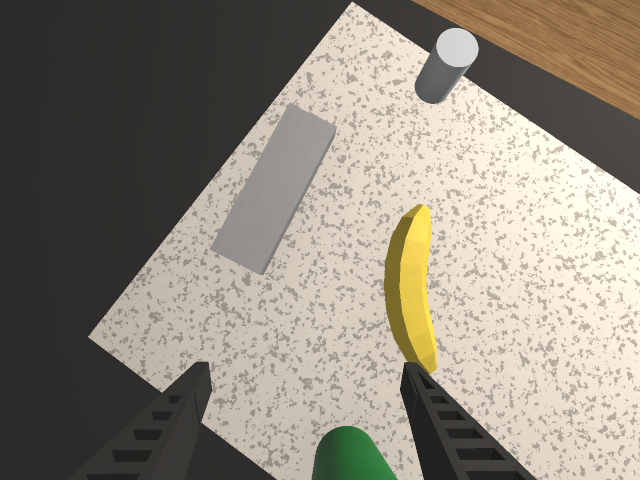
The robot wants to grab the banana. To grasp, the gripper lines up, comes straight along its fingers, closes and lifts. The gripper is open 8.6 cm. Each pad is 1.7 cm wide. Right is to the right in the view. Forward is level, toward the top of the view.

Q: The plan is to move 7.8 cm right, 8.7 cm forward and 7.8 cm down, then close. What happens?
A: The fingers miss it, and close on air.
